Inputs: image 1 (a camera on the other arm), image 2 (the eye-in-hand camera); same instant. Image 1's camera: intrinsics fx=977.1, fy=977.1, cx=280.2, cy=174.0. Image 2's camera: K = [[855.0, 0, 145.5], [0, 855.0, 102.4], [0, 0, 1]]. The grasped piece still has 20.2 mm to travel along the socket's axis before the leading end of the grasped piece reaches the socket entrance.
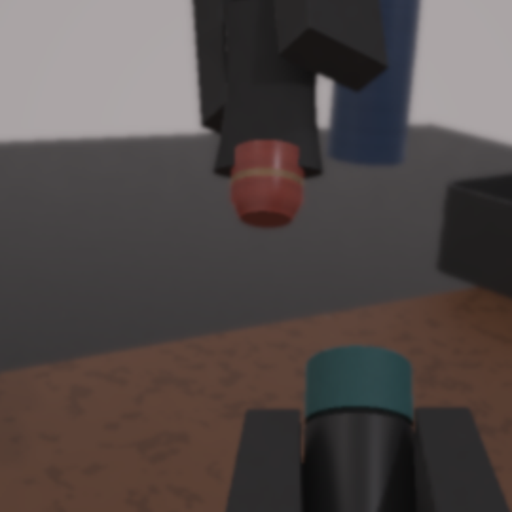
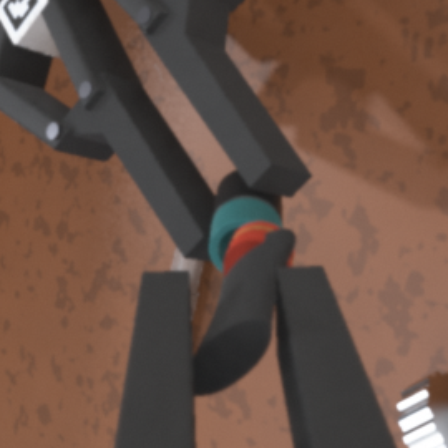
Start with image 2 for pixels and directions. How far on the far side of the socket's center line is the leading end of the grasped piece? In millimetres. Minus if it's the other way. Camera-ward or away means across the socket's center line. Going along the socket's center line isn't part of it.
-15.2
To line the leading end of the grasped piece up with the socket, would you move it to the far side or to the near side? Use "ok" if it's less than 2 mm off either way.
Far side
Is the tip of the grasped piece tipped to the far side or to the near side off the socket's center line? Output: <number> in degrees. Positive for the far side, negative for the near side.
+6
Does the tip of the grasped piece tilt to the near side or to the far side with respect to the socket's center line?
Far side
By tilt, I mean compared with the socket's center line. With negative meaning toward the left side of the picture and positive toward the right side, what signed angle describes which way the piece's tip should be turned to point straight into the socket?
-8°
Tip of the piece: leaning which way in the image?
Right
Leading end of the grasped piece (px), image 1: (265, 219)
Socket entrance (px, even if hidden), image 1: (358, 364)
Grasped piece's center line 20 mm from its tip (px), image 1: (271, 101)
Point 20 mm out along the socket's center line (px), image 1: (358, 242)
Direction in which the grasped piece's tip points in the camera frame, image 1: [-0.04, 0.93, -0.38]
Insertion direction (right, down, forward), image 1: [-0.04, 0.85, -0.53]
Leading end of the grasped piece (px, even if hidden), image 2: (265, 242)
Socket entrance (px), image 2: (245, 251)
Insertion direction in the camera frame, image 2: [0.14, -0.39, 0.91]
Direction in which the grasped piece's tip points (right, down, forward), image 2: [0.27, -0.29, 0.92]
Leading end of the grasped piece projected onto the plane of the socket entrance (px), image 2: (266, 188)
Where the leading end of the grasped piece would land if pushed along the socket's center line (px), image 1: (258, 345)
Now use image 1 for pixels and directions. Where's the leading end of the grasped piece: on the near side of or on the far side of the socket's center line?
Near side
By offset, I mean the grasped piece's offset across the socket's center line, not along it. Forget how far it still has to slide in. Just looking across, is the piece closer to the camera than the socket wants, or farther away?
closer
